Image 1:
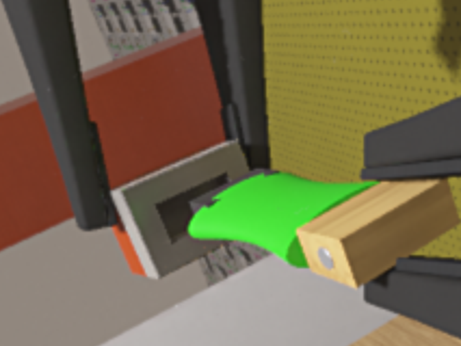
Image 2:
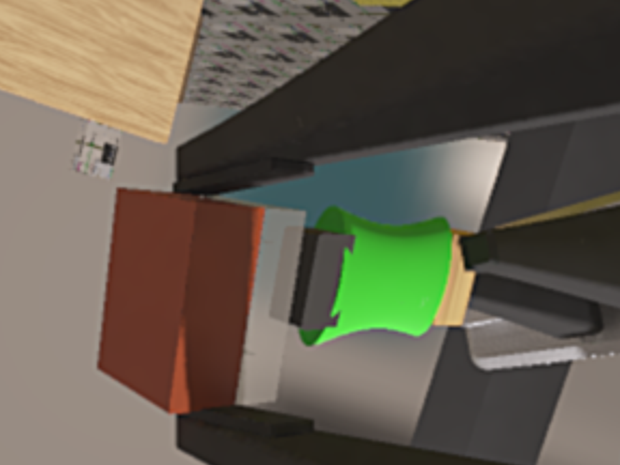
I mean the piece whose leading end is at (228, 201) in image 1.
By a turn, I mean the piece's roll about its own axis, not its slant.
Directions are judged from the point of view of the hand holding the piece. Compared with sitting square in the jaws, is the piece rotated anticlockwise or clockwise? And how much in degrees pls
26 degrees anticlockwise

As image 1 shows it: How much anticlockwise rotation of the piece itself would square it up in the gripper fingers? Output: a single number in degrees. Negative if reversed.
-26

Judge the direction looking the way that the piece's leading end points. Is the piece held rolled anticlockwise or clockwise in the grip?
Anticlockwise

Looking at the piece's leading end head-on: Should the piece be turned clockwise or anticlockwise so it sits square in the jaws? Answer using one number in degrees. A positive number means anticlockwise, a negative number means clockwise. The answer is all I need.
26
